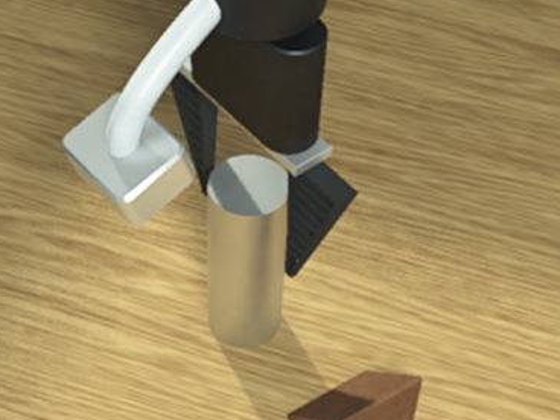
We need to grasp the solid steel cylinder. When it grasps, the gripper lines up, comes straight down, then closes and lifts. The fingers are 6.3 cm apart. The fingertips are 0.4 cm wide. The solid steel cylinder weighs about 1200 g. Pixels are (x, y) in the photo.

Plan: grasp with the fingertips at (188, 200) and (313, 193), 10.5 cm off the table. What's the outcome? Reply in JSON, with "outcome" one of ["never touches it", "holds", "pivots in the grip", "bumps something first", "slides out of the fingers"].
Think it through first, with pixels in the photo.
Way in: clear.
The fingers overlap it by 0.6 cm from their tips.
Width at the pads: 4.1 cm
Once gripped, the pads press on it about 5° from head-on.
Weight: about 1200 g
Center of mass: (246, 255), 0.3 cm horizontally from the middle of where it's gripped
The pads can hold that.
Answer: {"outcome": "holds"}
